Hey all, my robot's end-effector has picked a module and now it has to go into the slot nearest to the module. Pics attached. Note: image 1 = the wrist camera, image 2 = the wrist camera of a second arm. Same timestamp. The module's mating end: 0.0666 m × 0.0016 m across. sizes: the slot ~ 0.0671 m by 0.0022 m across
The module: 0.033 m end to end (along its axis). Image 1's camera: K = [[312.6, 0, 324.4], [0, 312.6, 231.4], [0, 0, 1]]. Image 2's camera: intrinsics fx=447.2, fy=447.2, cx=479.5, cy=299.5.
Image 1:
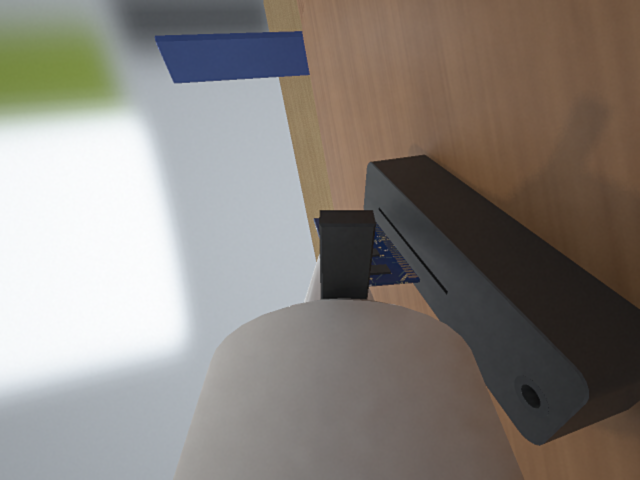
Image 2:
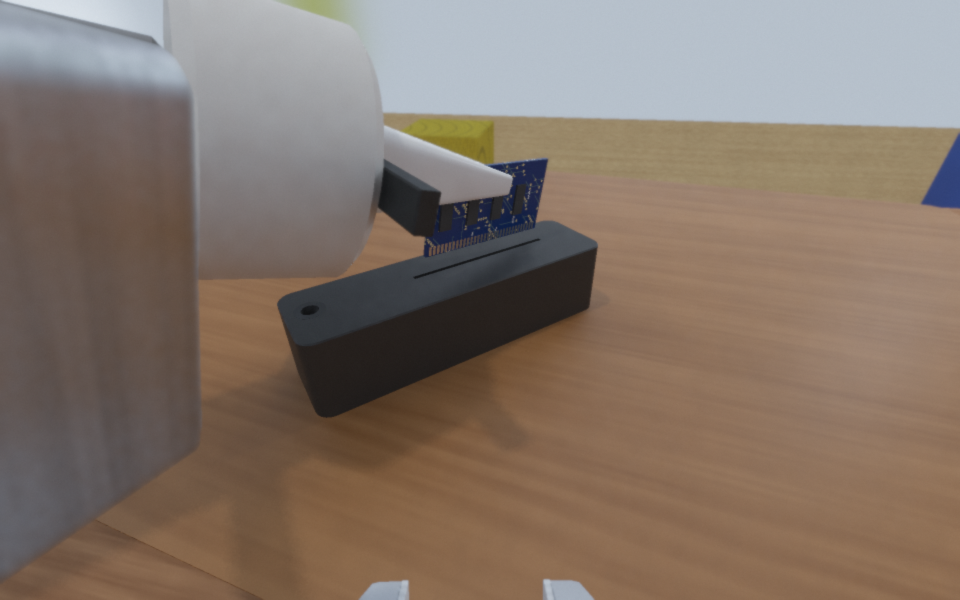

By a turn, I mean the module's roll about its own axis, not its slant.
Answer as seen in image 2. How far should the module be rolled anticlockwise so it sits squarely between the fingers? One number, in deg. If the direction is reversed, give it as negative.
-11.9
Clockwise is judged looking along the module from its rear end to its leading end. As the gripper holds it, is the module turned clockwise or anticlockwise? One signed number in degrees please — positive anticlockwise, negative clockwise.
11.9
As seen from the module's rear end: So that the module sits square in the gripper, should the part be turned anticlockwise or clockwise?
clockwise
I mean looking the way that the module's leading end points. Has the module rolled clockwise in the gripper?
no
